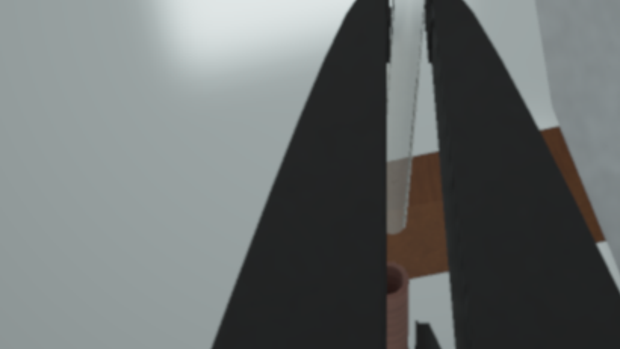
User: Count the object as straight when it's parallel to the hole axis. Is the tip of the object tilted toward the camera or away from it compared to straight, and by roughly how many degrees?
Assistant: Away from the camera, 3.3°

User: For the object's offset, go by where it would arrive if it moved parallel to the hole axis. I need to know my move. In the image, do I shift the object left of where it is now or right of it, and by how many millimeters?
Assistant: Left of it, 1.3 mm

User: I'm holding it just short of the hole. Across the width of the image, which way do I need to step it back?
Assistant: To the left.

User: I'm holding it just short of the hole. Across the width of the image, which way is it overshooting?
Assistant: To the right.

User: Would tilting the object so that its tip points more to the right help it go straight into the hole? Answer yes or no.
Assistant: yes

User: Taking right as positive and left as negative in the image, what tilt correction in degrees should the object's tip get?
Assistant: 3.1°

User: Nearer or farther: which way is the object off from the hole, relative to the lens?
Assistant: Farther
